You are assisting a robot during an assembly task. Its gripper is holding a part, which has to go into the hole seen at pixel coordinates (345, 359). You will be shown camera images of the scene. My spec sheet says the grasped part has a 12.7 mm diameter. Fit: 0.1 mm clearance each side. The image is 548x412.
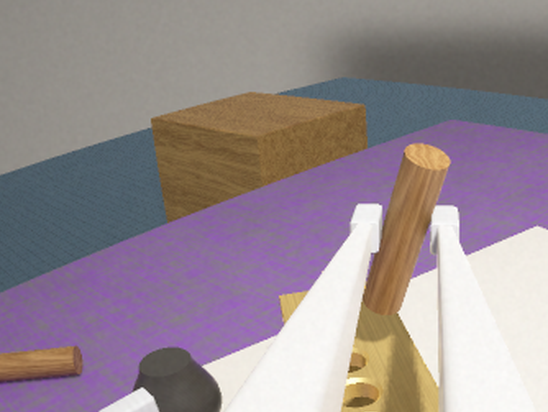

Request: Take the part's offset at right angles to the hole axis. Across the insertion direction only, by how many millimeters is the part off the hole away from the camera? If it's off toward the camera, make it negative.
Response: +6 mm
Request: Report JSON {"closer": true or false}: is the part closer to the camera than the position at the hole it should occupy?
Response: {"closer": false}
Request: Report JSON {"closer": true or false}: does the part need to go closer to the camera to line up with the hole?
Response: {"closer": true}
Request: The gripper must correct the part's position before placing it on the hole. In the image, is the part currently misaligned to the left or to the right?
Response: To the right
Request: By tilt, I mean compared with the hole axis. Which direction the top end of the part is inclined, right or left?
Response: It is inclined to the right.
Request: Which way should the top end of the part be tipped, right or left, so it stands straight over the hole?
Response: It should be tipped left.
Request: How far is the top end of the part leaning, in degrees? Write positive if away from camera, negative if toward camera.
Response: -16°
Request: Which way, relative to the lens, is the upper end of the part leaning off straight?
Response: Toward the lens
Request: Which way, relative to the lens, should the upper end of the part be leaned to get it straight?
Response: Away from the lens
